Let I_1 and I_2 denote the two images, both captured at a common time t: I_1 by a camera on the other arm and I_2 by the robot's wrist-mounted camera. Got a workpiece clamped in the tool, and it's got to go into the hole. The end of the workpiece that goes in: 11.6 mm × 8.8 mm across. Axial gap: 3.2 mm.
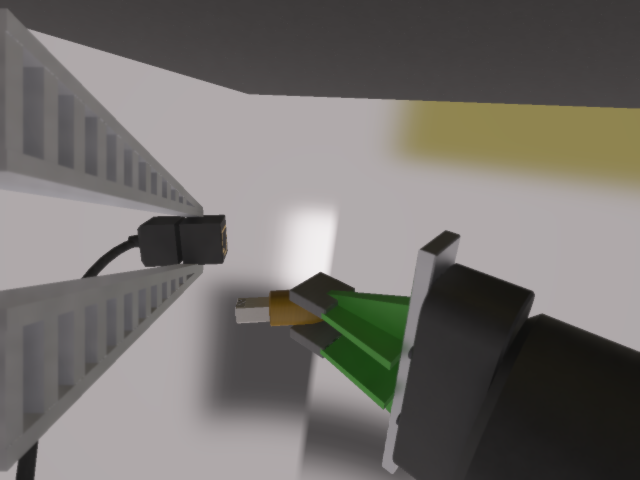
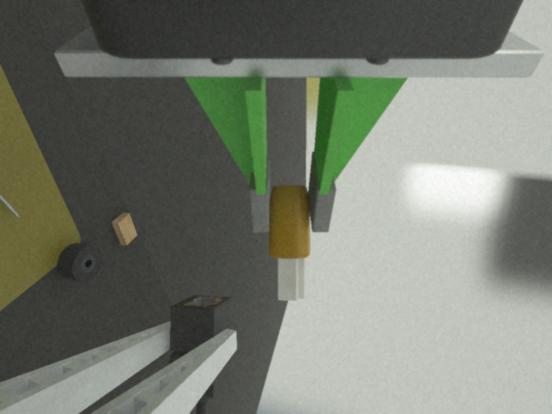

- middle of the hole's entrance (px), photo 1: x=224, y=238
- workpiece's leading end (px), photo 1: x=236, y=310
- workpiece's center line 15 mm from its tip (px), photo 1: x=269, y=308
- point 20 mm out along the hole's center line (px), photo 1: x=271, y=236
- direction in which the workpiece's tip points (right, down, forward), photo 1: [-0.99, 0.03, -0.12]
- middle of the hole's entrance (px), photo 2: x=203, y=301
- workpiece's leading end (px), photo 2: x=290, y=296
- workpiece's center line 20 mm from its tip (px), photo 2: x=290, y=242
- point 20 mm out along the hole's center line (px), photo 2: x=203, y=249
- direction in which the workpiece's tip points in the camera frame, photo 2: [0.00, 1.00, -0.05]
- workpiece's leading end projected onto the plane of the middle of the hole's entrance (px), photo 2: x=290, y=305
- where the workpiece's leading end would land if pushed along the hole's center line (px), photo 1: x=229, y=310
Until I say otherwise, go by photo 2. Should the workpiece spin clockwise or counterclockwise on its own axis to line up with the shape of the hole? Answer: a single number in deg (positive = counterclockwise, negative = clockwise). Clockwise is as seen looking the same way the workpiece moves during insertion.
1
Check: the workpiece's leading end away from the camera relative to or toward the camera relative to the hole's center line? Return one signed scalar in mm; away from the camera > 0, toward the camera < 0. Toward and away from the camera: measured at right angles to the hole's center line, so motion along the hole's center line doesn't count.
-10
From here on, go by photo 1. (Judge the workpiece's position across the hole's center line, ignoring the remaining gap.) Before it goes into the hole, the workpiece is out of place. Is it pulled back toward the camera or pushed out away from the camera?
Pushed out
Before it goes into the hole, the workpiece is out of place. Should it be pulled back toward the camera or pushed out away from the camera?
Pulled back
